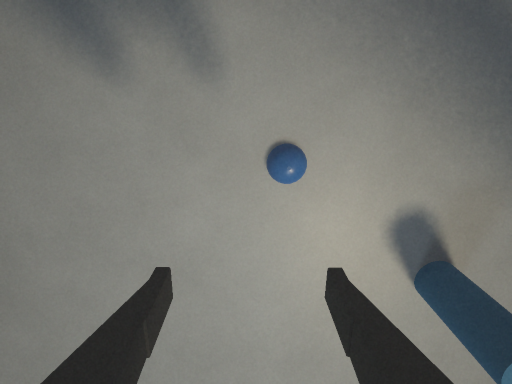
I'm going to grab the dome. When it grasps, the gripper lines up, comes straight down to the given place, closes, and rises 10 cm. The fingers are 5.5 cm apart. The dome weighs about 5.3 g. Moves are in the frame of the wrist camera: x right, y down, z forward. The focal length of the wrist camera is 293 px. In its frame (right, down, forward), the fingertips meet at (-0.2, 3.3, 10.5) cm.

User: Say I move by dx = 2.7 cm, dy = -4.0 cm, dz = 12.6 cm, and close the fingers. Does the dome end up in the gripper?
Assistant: No.

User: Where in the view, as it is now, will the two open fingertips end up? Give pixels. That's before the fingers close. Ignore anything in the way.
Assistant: (251, 182) and (321, 183)

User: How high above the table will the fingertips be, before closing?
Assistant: 0.8 cm
